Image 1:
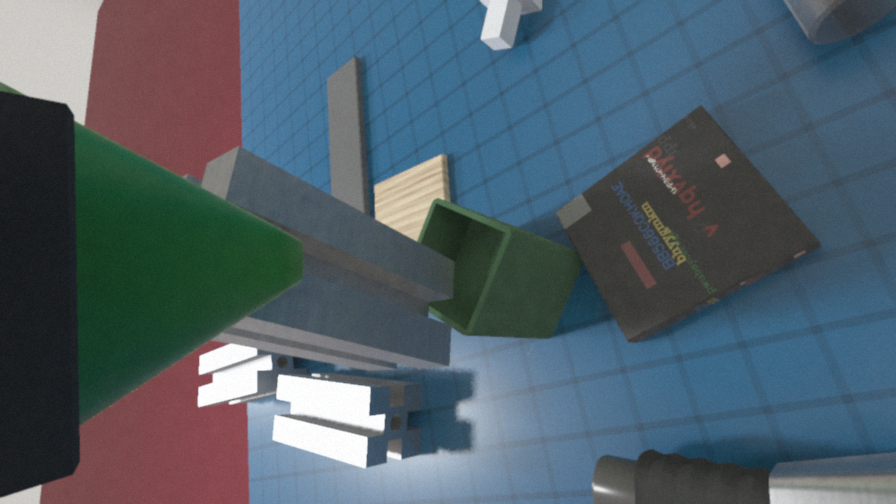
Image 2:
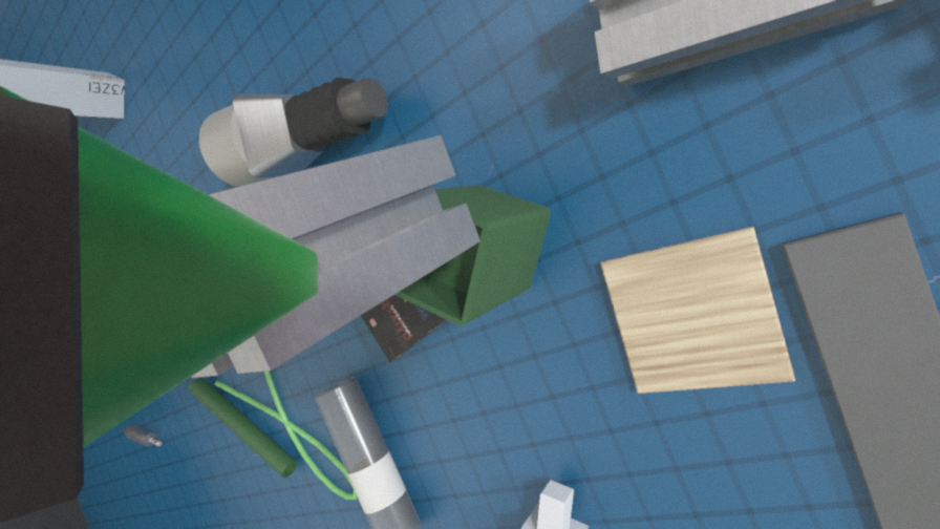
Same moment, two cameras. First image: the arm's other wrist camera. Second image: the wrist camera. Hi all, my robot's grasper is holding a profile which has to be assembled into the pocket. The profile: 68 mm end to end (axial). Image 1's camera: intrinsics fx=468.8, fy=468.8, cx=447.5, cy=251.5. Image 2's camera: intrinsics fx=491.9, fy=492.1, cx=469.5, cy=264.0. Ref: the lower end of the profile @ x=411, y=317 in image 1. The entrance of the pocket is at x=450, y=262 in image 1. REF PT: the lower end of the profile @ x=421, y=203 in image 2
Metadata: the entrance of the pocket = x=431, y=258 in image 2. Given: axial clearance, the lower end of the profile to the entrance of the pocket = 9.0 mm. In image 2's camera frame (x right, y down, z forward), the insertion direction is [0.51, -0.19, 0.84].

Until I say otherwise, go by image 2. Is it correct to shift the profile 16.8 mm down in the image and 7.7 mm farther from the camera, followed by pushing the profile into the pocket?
Not yet. Swing the profile's back end 9° up in the image and 4° closer to the camera, pivoting on its tip. Twist it 32° clockwise, as seen from its back end. Then make that move, and push it straight in.
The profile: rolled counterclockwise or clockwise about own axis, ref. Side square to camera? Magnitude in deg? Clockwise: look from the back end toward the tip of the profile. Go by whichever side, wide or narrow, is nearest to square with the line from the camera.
3° clockwise
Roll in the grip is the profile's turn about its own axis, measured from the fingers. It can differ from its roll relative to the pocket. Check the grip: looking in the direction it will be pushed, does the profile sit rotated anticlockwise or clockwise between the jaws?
It sits rotated anticlockwise between the jaws.
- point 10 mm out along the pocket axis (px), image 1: x=428, y=258
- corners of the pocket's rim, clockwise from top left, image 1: x=435, y=202, x=506, y=232, x=466, y=330, x=402, y=288
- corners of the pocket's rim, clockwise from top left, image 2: x=401, y=197, x=482, y=227, x=461, y=321, x=386, y=285
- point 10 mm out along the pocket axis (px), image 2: x=411, y=264
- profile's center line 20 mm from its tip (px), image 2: x=373, y=223
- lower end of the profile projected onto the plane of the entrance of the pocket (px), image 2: x=438, y=201
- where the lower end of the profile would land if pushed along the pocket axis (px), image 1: x=431, y=318
